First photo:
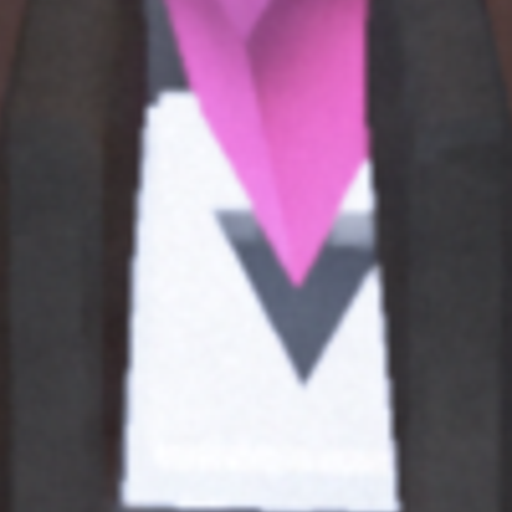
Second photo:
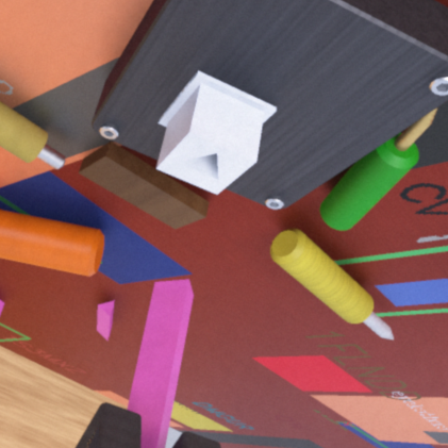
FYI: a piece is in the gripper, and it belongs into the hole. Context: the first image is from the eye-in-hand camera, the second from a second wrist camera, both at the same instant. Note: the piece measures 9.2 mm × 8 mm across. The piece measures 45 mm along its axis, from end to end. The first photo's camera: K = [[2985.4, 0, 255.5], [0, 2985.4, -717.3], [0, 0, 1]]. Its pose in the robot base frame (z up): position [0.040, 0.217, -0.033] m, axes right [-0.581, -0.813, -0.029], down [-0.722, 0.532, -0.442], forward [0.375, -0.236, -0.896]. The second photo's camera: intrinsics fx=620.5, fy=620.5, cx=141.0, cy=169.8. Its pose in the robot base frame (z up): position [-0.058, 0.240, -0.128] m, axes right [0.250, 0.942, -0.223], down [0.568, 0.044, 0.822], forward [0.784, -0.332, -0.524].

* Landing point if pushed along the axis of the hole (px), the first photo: (306, 268)
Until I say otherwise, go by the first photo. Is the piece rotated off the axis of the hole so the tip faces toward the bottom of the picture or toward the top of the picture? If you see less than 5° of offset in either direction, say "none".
none
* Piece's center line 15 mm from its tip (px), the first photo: (282, 95)
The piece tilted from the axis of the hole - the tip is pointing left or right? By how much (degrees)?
1° right
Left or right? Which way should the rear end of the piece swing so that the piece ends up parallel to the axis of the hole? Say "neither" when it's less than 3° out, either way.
neither
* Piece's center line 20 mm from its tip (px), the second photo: (160, 380)
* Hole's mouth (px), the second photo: (204, 165)
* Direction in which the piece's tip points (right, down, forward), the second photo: [0.22, -0.85, 0.49]
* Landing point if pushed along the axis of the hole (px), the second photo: (204, 165)
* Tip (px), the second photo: (179, 285)
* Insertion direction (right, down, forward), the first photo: [0.03, 0.44, 0.90]
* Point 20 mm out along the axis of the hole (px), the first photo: (300, 210)
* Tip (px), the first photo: (296, 171)
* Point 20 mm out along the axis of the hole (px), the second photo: (188, 238)
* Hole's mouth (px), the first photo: (306, 268)
